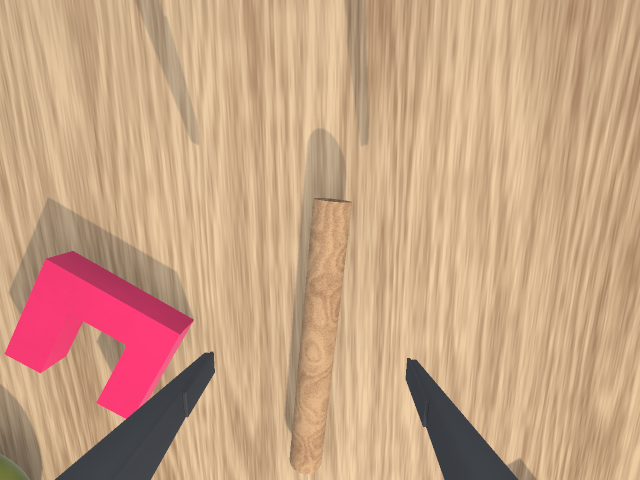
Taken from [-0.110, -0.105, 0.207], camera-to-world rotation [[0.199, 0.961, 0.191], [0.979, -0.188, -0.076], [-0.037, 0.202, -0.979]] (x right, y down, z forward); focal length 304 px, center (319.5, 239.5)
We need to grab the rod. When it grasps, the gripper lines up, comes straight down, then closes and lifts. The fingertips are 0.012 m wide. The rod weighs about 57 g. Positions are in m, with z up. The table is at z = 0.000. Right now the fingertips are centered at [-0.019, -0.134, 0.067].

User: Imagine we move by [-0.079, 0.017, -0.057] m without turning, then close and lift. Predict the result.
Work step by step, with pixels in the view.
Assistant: Open fingertips: [240, 197] and [393, 200]
Their height above the table: 0.009 m
Way in: clear.
The fingers overlap it by 0.015 m from their tips.
Width at the pads: 0.024 m
Once gripped, the pads press on it head-on.
Weight: about 57 g
Center of mass: [317, 341], 0.098 m horizontally from the middle of where it's gripped
The pads can hold that.
Answer: It's held firmly, and lifts cleanly.
